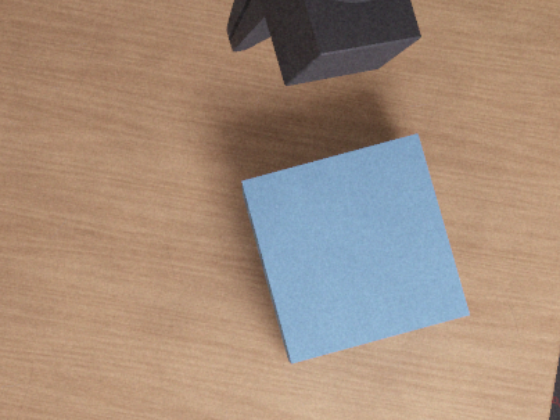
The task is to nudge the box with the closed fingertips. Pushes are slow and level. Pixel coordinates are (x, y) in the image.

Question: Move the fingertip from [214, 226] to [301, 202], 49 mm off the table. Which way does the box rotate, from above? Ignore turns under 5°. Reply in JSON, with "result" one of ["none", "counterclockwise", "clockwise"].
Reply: {"result": "clockwise"}
